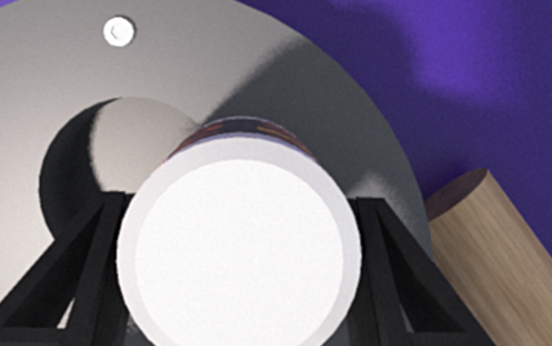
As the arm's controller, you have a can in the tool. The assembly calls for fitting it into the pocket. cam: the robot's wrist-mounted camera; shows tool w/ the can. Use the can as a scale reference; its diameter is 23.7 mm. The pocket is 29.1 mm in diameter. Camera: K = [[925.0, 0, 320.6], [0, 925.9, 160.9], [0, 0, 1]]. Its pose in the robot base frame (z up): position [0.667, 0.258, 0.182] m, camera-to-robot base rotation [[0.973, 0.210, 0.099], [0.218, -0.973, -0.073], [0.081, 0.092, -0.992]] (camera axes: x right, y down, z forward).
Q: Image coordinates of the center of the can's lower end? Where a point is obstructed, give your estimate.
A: [242, 195]
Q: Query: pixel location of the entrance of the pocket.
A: [133, 189]
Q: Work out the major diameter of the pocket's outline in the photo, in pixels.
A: 188 px
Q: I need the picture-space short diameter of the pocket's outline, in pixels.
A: 183 px
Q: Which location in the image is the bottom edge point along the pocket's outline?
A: [134, 281]
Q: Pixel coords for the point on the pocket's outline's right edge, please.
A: [226, 189]
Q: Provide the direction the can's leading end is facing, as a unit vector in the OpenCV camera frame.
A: [-0.08, -0.09, 0.99]
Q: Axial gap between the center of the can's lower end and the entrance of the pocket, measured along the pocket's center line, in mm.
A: Unclear when looking along the axis: about 0 to 12 mm. A look from the side would settle it.
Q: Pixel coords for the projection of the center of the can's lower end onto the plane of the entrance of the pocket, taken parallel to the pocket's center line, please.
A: [242, 188]
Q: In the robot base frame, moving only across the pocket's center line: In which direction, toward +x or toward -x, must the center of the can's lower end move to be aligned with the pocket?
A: -x
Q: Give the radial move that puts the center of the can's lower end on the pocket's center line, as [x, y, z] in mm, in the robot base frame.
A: [-16.6, -3.8, 0.0]
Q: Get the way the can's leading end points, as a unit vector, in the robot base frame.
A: [0.00, 0.00, -1.00]
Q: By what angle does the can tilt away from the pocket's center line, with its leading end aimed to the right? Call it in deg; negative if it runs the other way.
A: 0
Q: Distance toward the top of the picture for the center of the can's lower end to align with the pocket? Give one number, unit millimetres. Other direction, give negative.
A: 0
